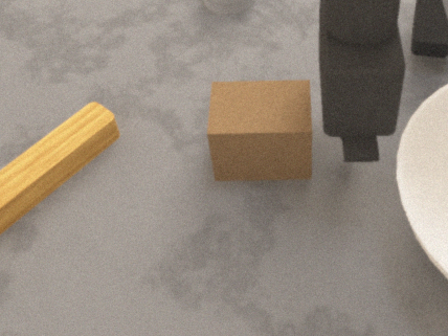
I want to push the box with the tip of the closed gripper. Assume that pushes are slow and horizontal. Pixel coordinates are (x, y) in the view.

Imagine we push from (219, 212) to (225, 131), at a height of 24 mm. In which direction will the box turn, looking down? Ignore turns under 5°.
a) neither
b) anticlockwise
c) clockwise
c
